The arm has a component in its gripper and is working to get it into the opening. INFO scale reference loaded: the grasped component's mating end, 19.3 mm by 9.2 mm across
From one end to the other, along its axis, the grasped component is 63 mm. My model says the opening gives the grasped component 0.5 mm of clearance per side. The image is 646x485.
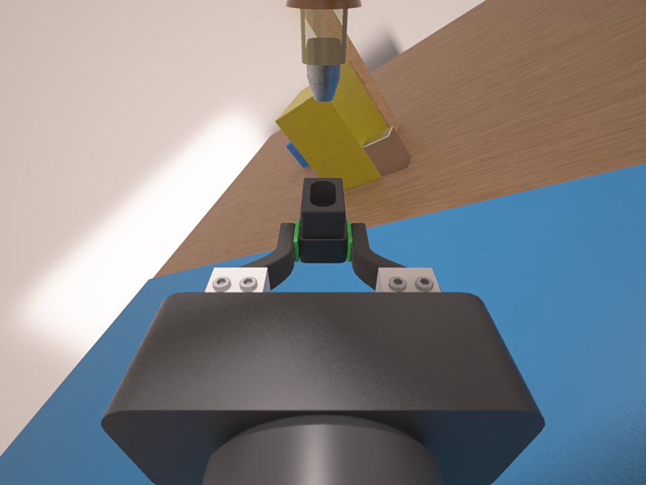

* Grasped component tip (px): (323, 95)
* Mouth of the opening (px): (322, 193)
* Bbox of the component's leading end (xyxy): [314, 90, 333, 101]
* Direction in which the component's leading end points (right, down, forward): [0.00, 0.77, 0.63]
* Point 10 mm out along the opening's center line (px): (322, 169)
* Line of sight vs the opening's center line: 60°
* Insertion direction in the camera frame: [0.00, 0.78, 0.62]
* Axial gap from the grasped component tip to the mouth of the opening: 37.9 mm
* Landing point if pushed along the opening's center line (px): (323, 204)
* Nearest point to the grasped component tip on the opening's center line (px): (322, 88)

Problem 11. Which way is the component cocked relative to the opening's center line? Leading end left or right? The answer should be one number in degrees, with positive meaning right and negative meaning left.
0

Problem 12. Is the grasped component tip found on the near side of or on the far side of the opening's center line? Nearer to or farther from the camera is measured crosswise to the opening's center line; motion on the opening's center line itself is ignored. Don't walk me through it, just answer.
Near side

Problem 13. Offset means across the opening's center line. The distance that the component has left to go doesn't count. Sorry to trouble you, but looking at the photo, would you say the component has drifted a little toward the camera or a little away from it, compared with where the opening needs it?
toward

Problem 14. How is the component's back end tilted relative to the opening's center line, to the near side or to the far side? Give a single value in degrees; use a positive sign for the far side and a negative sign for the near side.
-1
